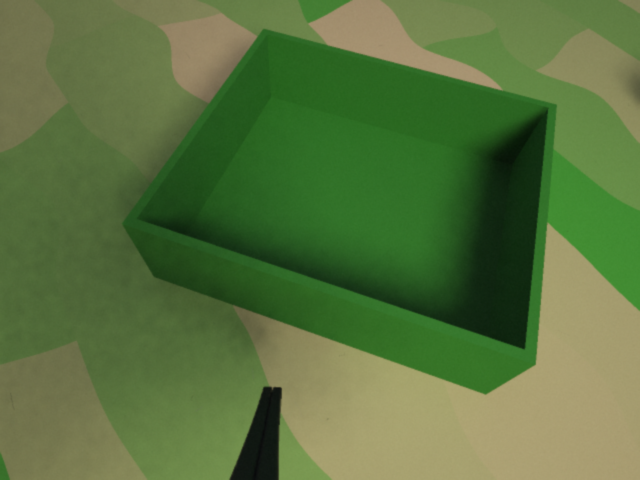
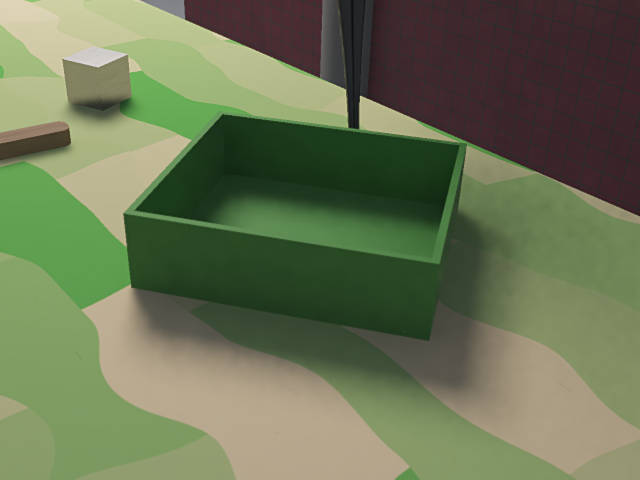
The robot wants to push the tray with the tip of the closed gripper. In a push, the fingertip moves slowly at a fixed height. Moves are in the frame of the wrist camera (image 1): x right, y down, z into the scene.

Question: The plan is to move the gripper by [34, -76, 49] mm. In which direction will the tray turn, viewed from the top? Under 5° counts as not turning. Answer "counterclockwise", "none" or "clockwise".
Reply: none
